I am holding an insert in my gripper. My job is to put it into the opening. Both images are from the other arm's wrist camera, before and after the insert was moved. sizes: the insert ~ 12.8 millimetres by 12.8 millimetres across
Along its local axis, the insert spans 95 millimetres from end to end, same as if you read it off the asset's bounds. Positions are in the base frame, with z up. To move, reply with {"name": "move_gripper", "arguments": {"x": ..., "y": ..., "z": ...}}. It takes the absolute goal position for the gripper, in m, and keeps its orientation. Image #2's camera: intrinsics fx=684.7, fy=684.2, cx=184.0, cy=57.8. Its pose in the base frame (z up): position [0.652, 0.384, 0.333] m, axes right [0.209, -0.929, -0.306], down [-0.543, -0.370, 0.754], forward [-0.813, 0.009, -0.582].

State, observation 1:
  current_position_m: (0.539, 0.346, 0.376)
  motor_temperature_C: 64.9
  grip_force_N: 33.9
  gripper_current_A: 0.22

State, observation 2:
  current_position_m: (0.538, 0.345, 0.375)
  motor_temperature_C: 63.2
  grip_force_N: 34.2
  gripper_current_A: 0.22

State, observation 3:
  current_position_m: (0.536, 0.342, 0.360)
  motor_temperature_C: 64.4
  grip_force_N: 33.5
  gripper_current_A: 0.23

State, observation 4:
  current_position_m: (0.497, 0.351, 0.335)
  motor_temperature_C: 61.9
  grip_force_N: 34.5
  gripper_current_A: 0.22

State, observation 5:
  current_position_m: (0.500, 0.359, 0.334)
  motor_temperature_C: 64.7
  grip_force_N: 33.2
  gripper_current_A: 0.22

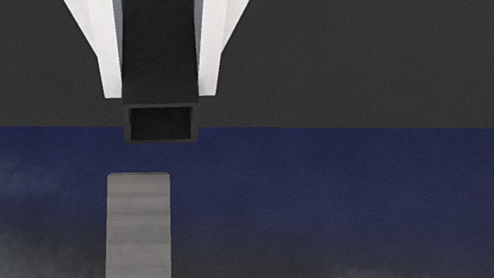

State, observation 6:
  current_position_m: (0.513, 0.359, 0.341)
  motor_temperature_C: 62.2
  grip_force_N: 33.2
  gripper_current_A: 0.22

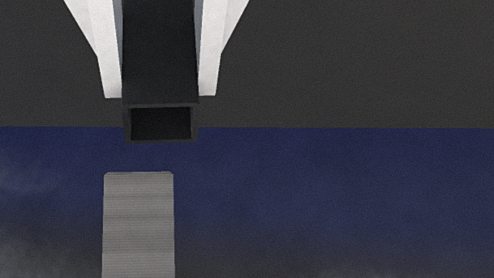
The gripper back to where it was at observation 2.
{"name": "move_gripper", "arguments": {"x": 0.538, "y": 0.345, "z": 0.375}}

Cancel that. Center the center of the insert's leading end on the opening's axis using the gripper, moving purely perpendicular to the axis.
{"name": "move_gripper", "arguments": {"x": 0.512, "y": 0.355, "z": 0.339}}
